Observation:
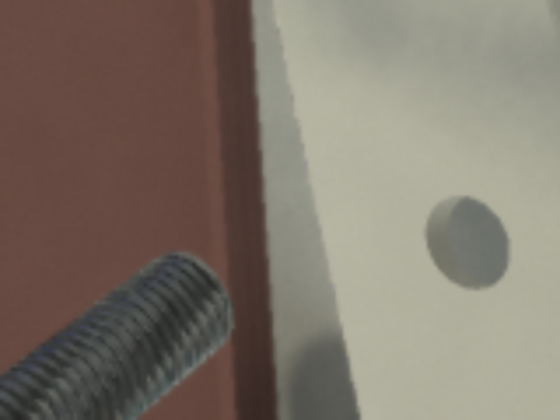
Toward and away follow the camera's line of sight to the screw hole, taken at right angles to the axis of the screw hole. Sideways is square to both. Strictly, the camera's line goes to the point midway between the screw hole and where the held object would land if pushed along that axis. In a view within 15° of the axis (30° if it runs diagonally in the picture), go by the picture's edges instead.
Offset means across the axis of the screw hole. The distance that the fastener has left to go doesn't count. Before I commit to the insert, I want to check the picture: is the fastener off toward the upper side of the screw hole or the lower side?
It's off toward the lower side in the picture.

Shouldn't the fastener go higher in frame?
Yes

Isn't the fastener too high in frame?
No

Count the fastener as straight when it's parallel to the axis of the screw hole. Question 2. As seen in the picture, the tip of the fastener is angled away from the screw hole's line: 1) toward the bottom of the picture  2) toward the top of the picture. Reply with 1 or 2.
2

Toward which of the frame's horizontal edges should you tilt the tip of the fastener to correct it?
Toward the bottom edge

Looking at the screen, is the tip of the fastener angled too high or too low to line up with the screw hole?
Too high

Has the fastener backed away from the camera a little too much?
Yes
